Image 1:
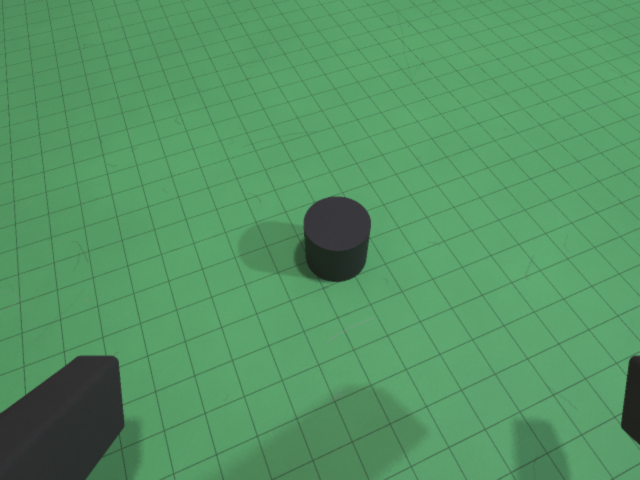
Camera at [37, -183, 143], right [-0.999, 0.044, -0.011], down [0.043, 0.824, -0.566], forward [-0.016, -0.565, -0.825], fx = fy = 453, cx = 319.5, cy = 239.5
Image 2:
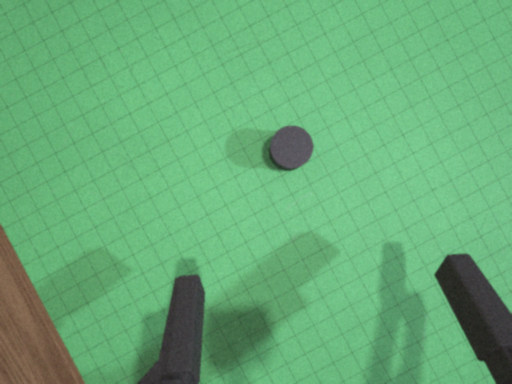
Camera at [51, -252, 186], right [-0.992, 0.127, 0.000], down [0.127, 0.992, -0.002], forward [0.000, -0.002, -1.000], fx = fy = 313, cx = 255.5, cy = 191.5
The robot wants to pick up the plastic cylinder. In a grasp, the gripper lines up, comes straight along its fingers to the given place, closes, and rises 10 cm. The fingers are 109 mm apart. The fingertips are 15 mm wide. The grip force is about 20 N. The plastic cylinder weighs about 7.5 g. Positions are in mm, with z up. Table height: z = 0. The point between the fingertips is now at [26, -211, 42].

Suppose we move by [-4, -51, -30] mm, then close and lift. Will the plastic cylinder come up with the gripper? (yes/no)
no
